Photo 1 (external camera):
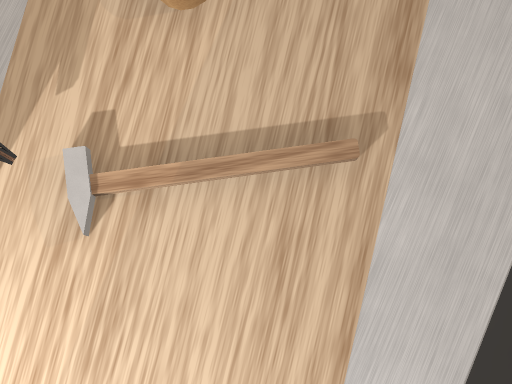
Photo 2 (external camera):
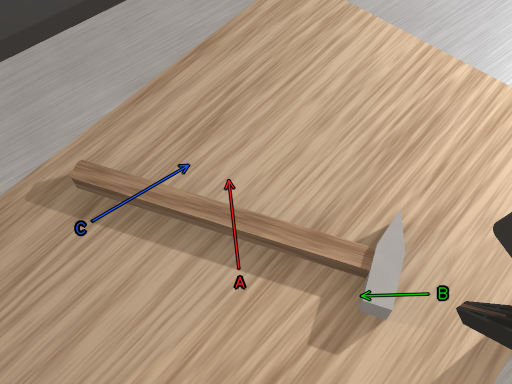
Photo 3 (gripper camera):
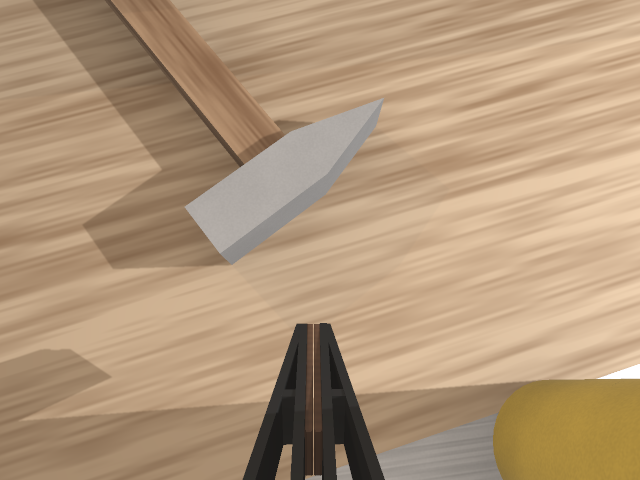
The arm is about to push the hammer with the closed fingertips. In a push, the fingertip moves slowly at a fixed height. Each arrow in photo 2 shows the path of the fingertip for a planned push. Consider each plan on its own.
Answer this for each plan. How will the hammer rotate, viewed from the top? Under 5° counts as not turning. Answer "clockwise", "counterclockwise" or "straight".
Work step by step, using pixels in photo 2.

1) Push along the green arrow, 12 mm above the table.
Center of mass: (354, 260)
Path: (428, 294) to (361, 295)
Looking along the push, its line passes 28 mm left of the center of mass.
Pushing on the left turns it clockwise.
Answer: clockwise

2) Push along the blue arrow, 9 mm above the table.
Center of mass: (354, 260)
Path: (92, 221) to (188, 165)
Looking along the push, its line passes 142 mm left of the center of mass.
Pushing on the left turns it clockwise.
Answer: clockwise
